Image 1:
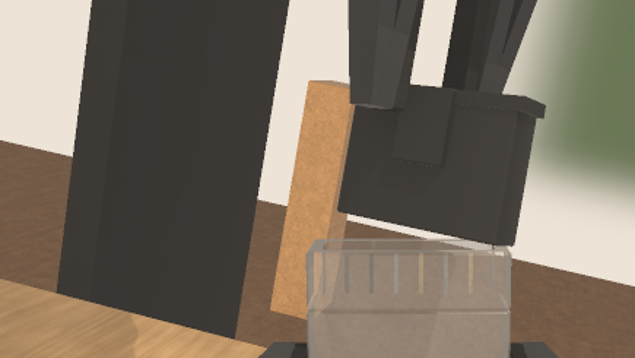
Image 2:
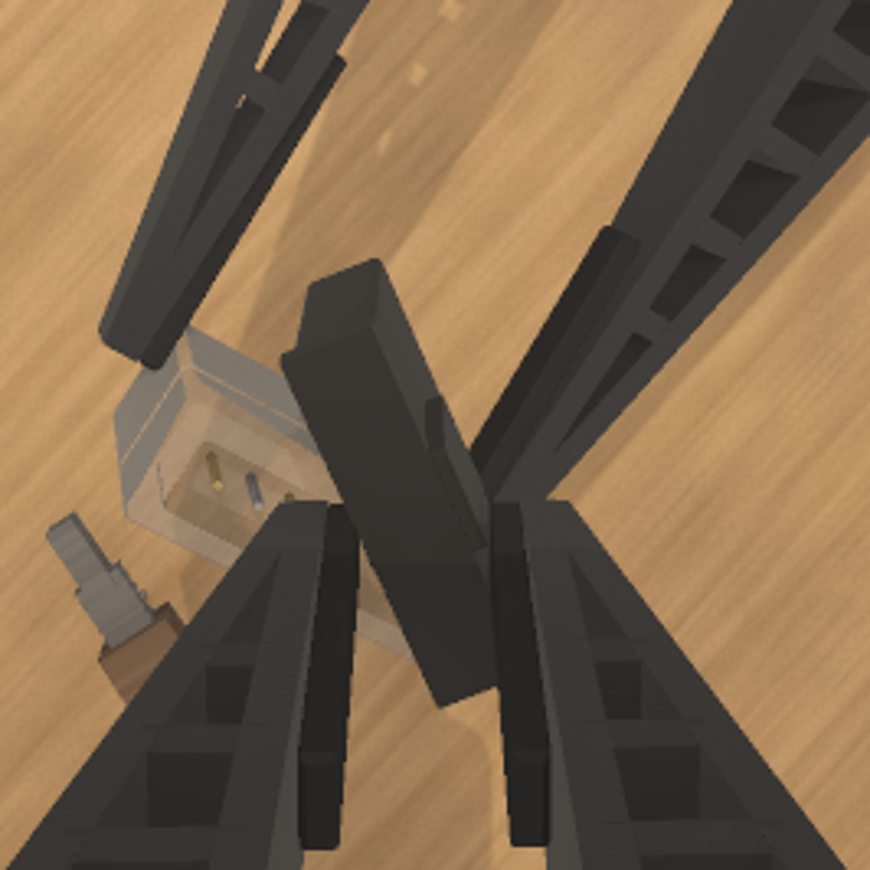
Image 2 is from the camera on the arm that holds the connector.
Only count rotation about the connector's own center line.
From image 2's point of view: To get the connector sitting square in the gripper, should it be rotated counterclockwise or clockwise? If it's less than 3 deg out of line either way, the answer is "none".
Clockwise
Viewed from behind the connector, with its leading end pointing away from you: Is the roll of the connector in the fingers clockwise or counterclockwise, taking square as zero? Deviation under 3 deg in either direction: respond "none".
Counterclockwise
